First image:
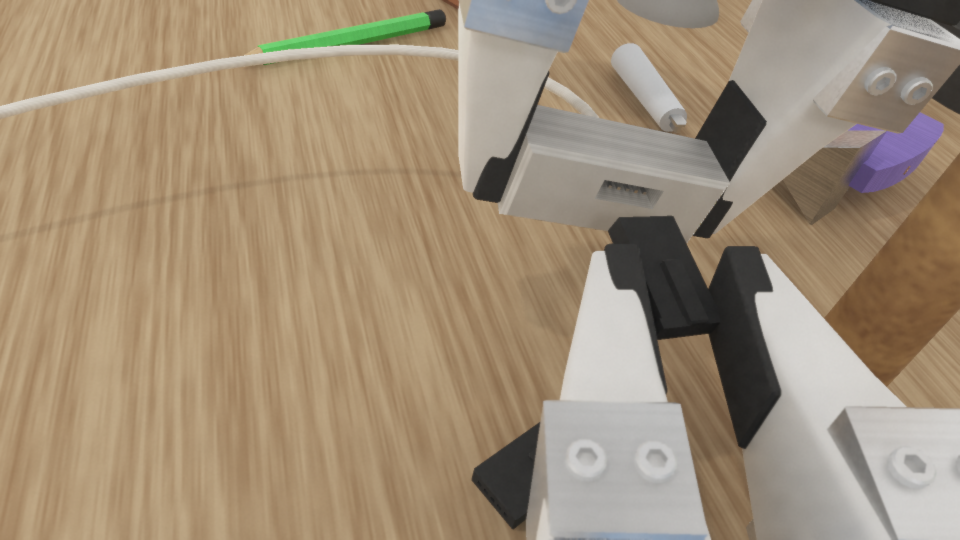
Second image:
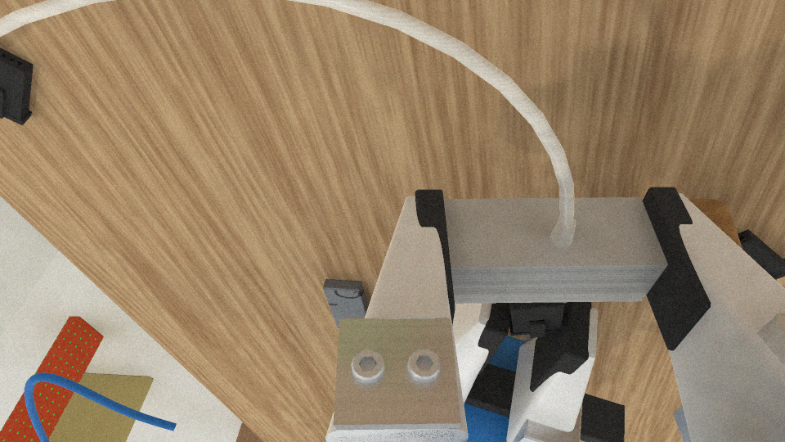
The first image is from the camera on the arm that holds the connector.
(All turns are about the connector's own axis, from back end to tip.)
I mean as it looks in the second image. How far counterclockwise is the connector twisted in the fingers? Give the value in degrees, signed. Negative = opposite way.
19

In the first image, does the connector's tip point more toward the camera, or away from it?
away

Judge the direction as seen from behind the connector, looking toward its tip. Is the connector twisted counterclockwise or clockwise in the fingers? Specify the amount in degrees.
clockwise, 19°

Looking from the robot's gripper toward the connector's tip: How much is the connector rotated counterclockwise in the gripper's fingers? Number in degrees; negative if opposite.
-19
